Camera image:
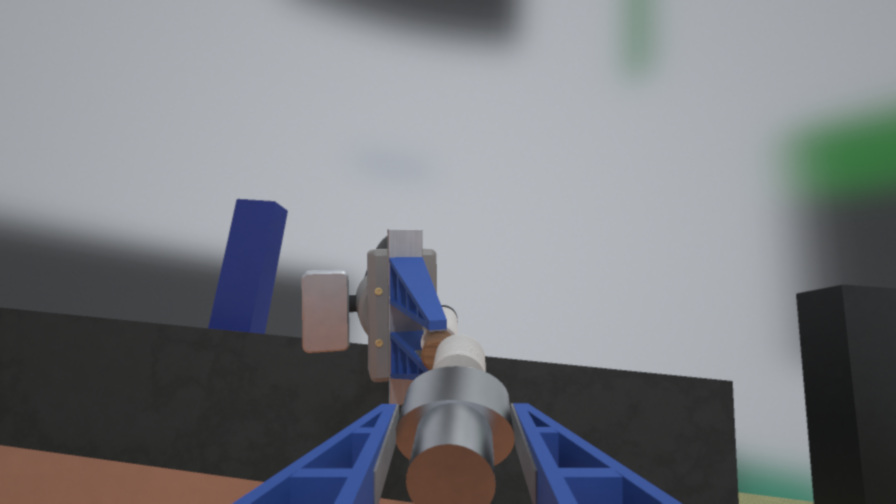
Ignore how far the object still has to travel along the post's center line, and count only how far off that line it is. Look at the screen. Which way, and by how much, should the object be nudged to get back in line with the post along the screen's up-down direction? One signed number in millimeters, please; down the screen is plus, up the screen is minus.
+4 mm
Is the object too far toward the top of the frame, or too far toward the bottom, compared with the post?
Too far toward the top
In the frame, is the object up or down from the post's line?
It's up from the line in the frame.
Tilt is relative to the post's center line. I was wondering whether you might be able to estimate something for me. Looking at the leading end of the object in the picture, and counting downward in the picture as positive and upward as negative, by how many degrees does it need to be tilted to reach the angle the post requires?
+10°
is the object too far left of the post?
no
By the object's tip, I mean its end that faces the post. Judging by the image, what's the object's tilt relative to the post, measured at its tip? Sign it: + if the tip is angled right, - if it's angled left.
3°
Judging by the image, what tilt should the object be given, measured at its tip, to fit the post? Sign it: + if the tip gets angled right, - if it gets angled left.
-3°
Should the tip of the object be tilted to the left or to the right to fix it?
The tip should be tilted to the left.
